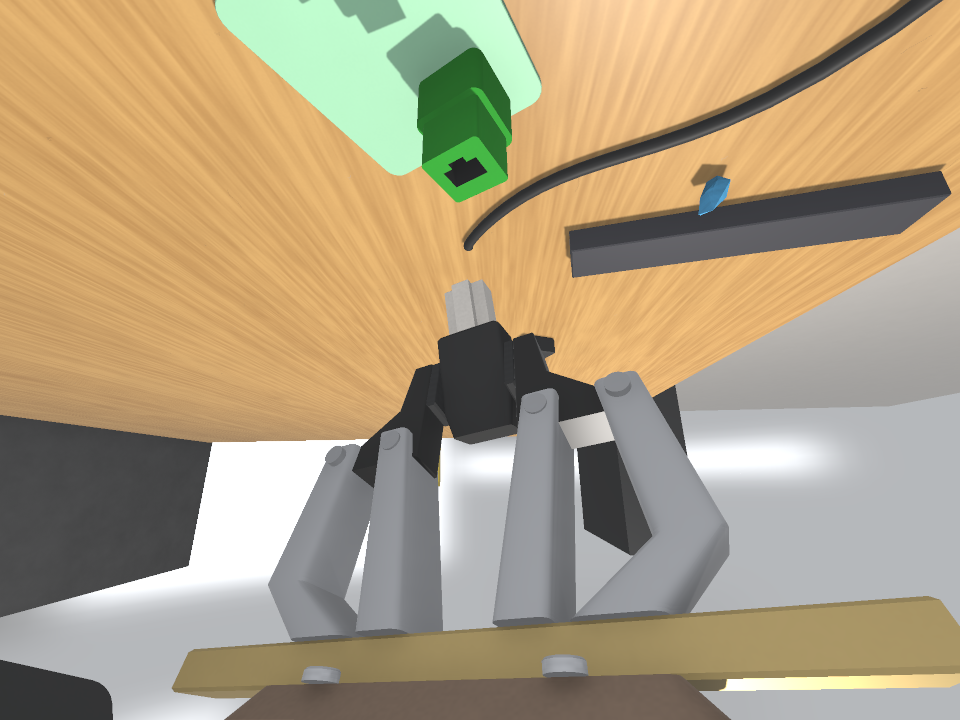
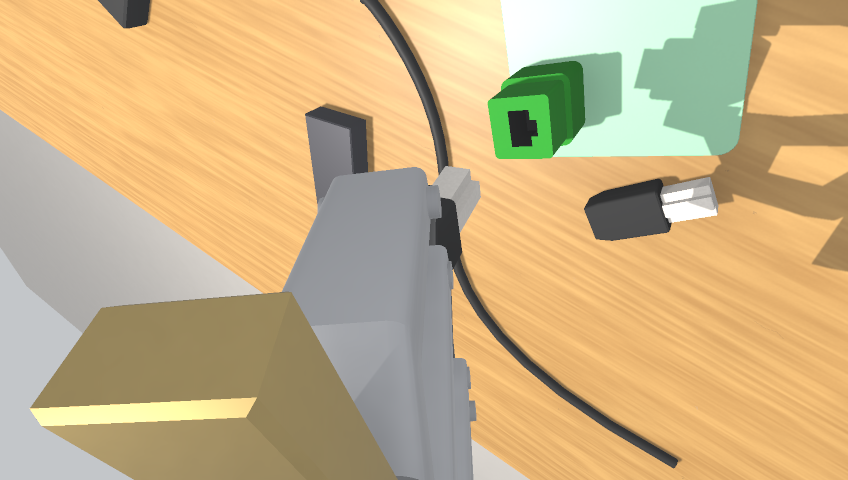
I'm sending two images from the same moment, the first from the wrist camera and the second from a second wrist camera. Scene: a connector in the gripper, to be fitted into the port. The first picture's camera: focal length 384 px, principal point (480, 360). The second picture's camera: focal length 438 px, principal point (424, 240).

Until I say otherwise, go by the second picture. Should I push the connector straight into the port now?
Not yet. Tilt the connector's back end 5 degrees to the left and 9 degrees toward the top of the picture, pivoting on its tip. Twist it 9 degrees anticlockwise, as seen from its back end. Shift the connector 0.7 mm to the right. Then slide it straight in.
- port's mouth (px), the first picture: (465, 172)
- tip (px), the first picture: (467, 291)
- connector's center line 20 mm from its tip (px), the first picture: (477, 354)
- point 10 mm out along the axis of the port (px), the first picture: (465, 199)
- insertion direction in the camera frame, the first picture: [-0.01, -0.95, 0.30]
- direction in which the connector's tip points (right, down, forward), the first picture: [-0.14, -0.90, 0.41]
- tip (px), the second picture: (460, 185)
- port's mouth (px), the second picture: (520, 129)
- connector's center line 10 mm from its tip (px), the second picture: (444, 209)
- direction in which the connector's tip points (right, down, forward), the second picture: [0.43, -0.67, 0.61]
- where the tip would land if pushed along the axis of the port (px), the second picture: (517, 129)
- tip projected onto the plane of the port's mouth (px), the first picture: (467, 174)

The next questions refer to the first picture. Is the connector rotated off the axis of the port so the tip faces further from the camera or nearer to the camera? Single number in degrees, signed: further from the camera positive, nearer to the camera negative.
7

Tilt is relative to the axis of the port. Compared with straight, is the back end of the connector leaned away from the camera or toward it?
Toward the camera
